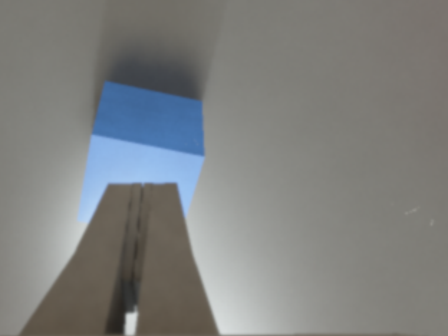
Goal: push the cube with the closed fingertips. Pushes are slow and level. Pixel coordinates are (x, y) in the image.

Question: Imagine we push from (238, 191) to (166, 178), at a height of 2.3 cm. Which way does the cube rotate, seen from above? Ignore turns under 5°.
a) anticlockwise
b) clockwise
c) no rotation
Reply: b
